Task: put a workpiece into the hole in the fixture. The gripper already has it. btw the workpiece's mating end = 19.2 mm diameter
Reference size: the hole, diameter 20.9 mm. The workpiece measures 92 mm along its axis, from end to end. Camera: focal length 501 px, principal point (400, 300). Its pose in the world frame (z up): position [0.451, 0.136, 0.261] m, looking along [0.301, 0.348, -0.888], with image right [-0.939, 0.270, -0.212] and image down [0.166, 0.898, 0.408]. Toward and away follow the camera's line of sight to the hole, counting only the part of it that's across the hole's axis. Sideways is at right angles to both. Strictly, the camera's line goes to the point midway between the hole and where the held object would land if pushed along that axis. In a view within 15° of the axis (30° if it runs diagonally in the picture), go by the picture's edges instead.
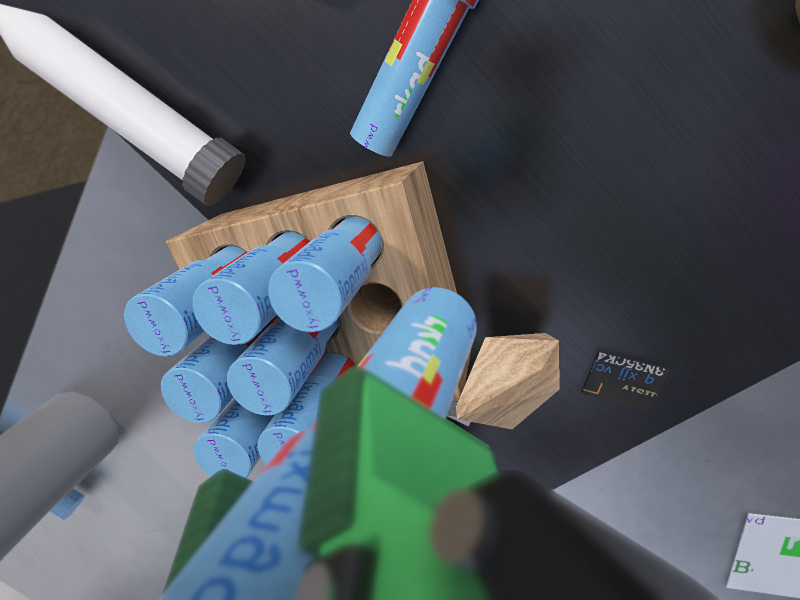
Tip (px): (438, 323)
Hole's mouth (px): (375, 308)
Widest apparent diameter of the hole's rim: 53 px
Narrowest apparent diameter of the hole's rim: 46 px
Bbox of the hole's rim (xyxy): [350, 284, 400, 332]
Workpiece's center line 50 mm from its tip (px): (369, 449)
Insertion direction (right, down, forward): [0.21, -0.41, 0.89]
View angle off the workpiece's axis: 27°
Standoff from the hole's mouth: 62.6 mm
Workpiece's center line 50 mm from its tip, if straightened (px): (392, 464)
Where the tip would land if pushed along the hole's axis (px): (463, 245)
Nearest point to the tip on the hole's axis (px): (319, 401)

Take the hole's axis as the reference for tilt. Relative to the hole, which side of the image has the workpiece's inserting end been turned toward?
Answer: Right

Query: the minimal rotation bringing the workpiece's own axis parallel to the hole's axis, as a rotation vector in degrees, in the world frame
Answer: [-4, -4, 0]

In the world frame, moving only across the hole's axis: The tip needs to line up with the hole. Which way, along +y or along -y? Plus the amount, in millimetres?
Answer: +y, 18.3 mm

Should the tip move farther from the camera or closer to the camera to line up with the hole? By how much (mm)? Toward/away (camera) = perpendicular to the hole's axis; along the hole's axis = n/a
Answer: Farther, 39.4 mm

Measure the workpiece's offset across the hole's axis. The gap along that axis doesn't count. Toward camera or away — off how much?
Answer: 39.4 mm toward the camera.

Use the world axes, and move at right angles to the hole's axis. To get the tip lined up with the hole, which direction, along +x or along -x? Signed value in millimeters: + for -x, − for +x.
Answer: -39.9

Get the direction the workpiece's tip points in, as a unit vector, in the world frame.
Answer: [-0.06, 0.06, -1.00]
